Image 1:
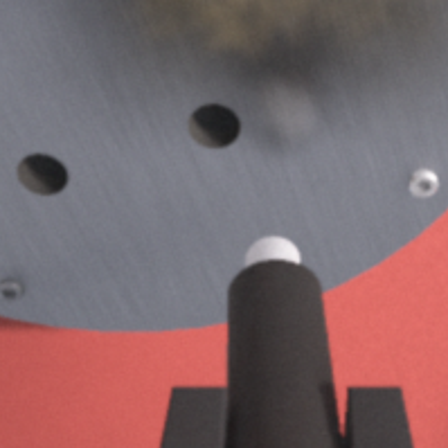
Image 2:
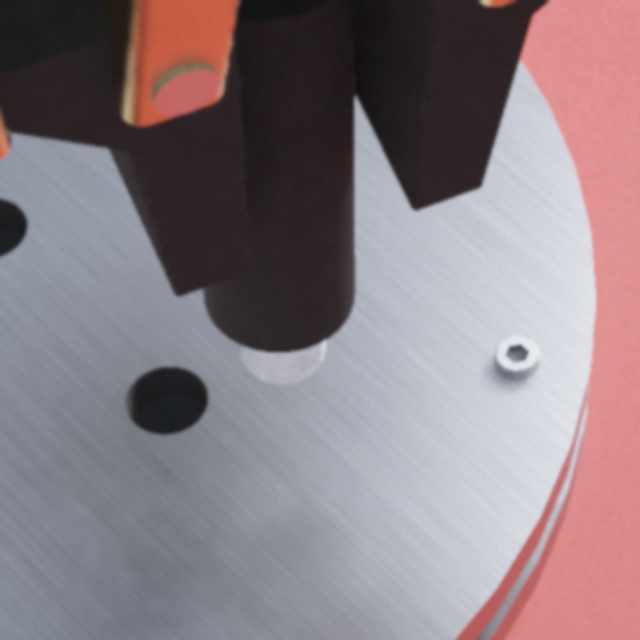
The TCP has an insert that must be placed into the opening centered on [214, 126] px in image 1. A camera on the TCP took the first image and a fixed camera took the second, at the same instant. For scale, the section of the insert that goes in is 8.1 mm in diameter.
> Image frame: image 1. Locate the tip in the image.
(272, 256)
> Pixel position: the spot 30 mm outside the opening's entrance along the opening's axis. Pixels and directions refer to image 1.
(197, 242)
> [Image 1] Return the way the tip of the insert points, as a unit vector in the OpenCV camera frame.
[-0.06, -0.52, 0.85]
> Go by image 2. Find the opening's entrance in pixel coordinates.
(166, 400)
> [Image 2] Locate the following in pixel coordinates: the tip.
(282, 351)
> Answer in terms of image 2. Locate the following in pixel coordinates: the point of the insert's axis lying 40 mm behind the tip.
(265, 39)
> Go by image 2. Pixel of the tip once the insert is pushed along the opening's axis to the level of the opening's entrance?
(298, 456)
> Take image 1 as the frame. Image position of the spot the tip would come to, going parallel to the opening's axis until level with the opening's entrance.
(273, 187)
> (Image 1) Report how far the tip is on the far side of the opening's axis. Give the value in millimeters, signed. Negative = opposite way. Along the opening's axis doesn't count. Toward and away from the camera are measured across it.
11.3
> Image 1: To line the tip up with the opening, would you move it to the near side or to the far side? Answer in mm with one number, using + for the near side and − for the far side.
11.3
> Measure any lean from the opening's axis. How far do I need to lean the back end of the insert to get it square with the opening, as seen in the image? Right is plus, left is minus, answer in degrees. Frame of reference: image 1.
-3°
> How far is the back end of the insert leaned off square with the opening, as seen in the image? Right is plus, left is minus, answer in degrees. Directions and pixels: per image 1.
3°
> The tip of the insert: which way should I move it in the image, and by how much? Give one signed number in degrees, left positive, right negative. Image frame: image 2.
-3°
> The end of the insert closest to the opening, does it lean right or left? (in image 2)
It leans left.
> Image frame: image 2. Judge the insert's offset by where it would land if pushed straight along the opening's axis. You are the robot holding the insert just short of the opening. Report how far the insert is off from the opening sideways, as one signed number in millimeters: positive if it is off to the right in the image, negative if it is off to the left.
+12.1 mm
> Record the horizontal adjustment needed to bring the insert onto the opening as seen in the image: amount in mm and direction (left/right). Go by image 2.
12.1 mm left
